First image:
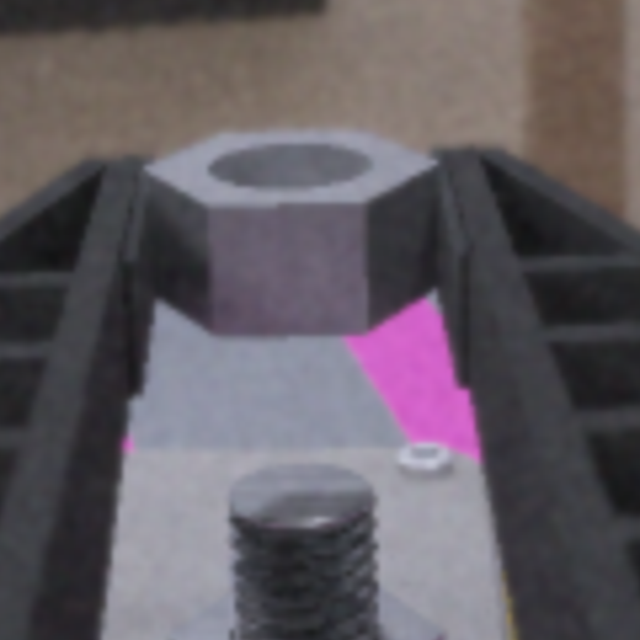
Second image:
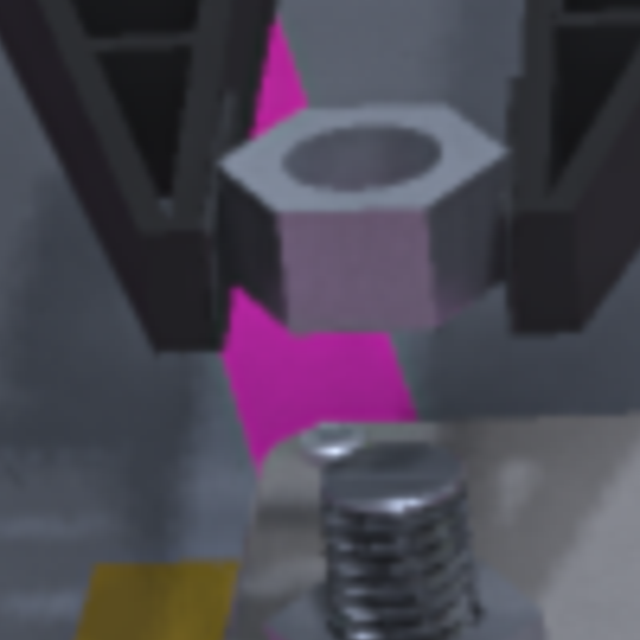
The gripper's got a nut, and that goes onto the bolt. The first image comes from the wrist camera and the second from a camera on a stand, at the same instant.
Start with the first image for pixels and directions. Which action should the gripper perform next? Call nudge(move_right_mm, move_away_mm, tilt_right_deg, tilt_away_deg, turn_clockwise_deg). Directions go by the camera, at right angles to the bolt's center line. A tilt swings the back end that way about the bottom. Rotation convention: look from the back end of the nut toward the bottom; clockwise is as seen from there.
nudge(0.0, 0.0, 0, 0, 0)
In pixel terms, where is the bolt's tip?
[300, 490]
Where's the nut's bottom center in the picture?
[294, 294]
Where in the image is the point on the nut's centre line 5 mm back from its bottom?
[291, 219]
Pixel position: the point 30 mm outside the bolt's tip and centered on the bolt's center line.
[286, 41]
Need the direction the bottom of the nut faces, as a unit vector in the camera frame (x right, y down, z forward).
[0.03, 0.98, 0.19]
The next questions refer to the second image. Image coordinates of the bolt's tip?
[391, 471]
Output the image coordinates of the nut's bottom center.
[373, 280]
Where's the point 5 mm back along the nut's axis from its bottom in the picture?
[367, 208]
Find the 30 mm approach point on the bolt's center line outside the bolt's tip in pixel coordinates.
[351, 40]
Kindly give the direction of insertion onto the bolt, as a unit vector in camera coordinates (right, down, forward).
[0.06, 0.84, 0.54]
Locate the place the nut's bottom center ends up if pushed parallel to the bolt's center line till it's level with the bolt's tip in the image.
[391, 471]
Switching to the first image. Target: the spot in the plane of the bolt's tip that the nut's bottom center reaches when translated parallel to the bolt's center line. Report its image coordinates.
[300, 490]
